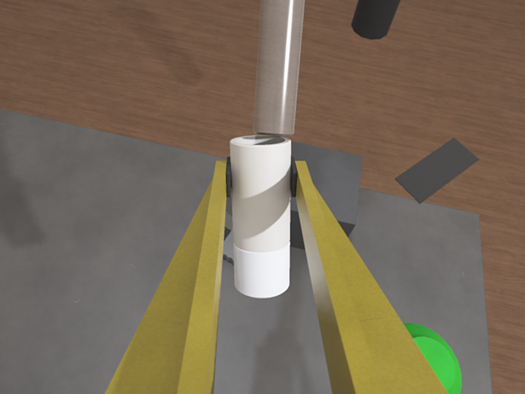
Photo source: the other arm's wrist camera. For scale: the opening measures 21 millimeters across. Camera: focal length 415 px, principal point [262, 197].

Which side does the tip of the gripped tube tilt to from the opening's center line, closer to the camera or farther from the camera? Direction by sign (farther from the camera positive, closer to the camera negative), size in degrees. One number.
-6
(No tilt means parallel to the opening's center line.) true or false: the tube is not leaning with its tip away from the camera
true
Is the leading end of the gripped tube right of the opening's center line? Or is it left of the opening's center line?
Right
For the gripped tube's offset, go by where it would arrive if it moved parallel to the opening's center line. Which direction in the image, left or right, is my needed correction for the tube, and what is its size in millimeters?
Left, 5 mm
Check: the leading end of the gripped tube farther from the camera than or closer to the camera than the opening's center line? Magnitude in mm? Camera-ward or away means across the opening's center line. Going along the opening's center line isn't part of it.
Can't tell exactly from this view: probably between 1 mm closer and 9 mm farther. A closer look or another angle would help.
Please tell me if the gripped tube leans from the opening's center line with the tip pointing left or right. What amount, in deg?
Left, 4 deg
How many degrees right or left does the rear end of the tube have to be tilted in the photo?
4° left.
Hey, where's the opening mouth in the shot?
[260, 140]
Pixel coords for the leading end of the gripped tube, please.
[273, 134]
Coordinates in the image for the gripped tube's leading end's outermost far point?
[272, 133]
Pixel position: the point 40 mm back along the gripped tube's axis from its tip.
[280, 35]
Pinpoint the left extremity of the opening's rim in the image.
[235, 140]
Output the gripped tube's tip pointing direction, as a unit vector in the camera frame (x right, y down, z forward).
[-0.07, 0.98, 0.21]
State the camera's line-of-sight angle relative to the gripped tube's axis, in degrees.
87 deg
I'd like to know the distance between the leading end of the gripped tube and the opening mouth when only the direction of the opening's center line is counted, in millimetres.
2 mm
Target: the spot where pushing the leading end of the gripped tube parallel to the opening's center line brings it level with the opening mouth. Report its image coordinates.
[273, 138]
